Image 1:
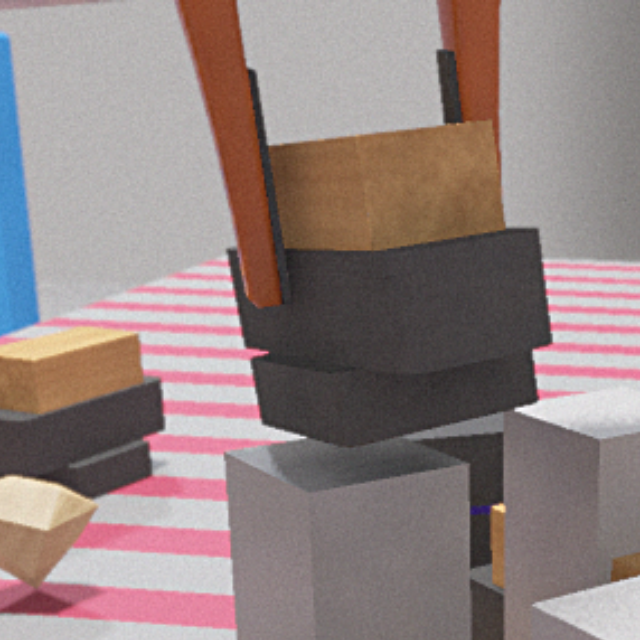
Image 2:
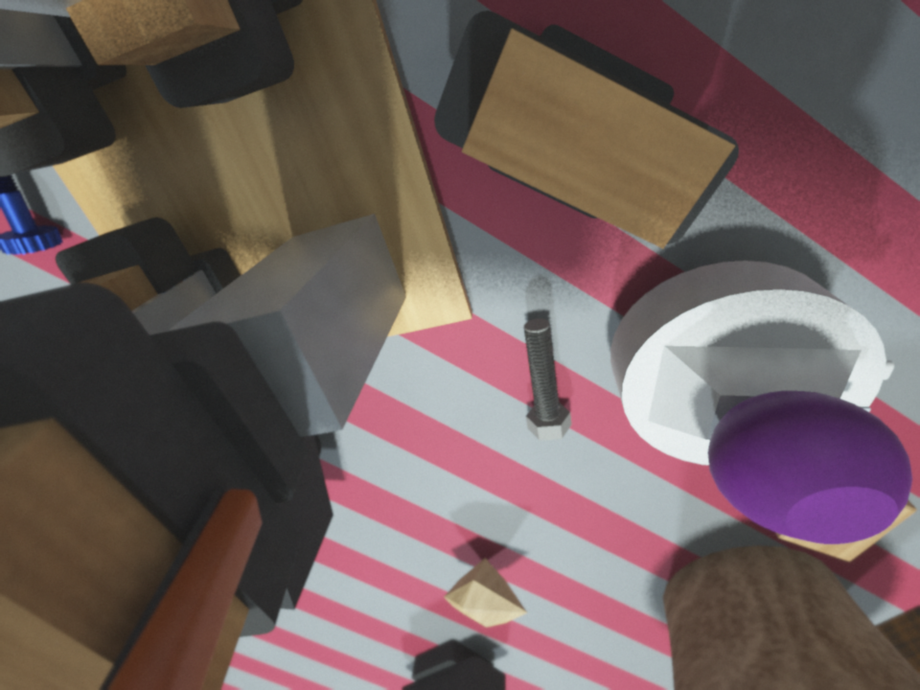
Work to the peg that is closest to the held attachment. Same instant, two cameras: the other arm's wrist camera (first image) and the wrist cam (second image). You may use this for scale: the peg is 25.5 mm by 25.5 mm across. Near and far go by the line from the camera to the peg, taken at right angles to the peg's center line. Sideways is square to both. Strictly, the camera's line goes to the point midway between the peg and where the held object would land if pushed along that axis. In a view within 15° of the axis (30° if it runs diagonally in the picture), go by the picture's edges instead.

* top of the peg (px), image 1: (345, 457)
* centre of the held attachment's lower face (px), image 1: (398, 413)
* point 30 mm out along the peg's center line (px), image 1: (336, 246)
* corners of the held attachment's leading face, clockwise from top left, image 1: (256, 424), (441, 384), (545, 402), (347, 449)
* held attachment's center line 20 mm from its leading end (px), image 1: (376, 275)
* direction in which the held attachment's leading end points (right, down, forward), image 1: [0.11, 0.95, 0.29]
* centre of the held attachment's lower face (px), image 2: (191, 409)
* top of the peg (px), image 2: (251, 387)
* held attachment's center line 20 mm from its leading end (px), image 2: (125, 509)
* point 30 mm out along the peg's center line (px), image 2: (135, 525)
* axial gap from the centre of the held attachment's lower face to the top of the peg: 5.5 mm
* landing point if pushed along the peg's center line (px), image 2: (209, 390)
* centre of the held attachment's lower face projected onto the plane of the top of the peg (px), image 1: (399, 450)
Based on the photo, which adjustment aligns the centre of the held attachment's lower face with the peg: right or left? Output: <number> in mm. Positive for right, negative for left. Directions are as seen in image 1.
-7.8
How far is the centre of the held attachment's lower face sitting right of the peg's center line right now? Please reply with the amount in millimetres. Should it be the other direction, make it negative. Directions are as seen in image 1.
7.8
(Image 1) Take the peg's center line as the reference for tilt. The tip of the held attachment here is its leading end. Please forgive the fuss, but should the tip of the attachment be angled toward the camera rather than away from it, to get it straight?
No
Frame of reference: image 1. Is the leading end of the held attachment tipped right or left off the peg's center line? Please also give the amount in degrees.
7 deg right
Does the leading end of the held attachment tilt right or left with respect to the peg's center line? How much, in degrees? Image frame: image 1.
7 deg right
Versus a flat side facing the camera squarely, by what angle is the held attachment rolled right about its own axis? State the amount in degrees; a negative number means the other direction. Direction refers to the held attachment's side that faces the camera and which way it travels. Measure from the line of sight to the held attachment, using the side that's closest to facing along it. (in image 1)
26
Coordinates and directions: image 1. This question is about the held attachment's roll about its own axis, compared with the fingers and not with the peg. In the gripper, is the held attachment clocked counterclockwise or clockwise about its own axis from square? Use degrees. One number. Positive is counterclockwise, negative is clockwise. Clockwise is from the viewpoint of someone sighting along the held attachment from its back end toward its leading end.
16
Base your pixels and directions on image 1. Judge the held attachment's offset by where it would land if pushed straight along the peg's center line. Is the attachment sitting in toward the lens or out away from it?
out
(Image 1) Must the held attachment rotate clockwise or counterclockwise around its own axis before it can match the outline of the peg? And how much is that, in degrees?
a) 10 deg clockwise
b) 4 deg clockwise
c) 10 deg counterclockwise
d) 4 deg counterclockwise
d
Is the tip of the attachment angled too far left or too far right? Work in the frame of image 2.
Too far left
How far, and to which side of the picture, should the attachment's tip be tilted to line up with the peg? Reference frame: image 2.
8° to the right
